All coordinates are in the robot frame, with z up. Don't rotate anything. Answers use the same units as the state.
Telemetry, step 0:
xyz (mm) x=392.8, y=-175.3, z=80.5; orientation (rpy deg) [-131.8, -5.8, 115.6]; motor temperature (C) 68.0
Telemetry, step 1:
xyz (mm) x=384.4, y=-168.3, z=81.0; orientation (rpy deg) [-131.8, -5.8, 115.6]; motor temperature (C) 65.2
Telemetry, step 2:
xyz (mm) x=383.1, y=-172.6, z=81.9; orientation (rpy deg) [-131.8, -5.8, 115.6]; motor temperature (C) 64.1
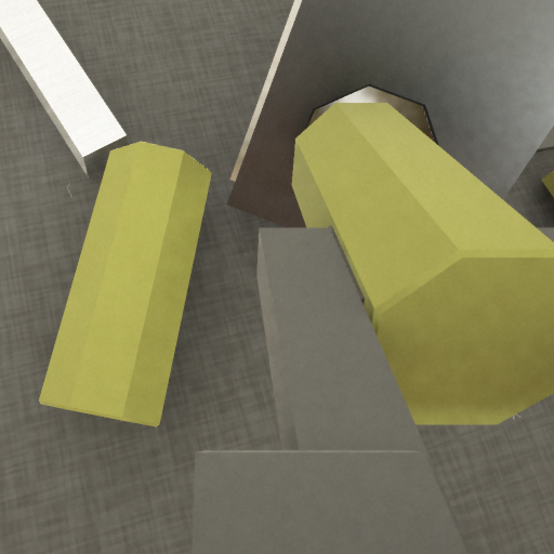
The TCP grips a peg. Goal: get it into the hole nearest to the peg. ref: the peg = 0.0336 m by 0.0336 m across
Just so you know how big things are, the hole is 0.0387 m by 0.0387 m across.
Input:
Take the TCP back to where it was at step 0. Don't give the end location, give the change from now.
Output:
x=9.7, y=-2.7, z=-1.4

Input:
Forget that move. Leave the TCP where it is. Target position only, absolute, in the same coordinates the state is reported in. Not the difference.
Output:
x=383.1, y=-172.6, z=81.9
